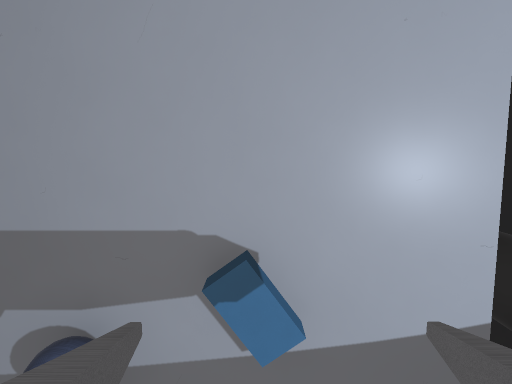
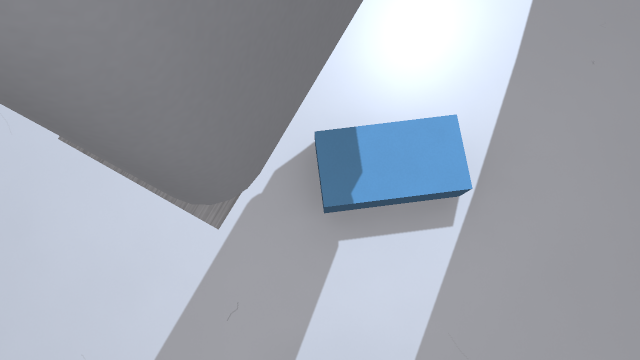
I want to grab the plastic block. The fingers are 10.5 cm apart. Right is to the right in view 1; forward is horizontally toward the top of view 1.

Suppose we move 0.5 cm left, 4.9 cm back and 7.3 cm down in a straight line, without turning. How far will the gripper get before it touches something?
All the way
